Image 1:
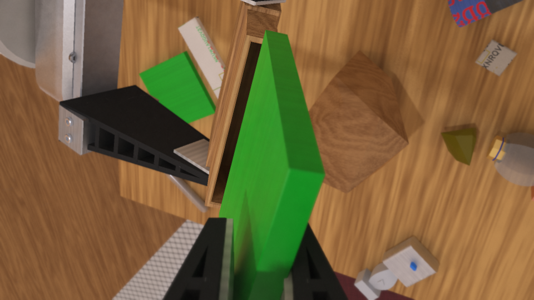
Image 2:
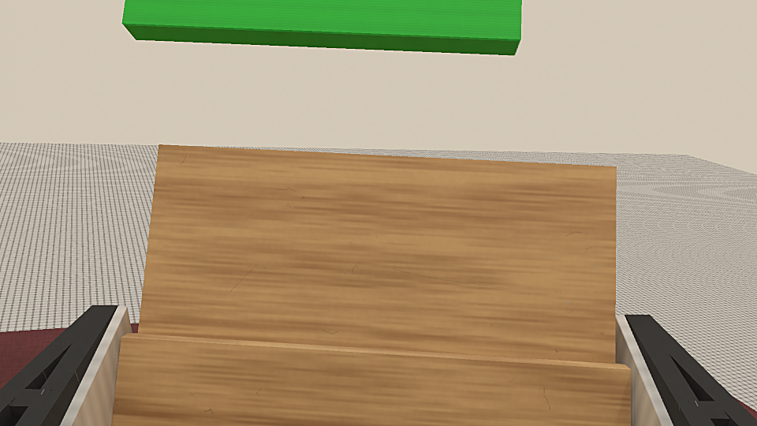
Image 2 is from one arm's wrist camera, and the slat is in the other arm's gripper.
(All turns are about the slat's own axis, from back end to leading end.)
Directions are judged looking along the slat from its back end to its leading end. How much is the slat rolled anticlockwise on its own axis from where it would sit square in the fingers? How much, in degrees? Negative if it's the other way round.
-12.6
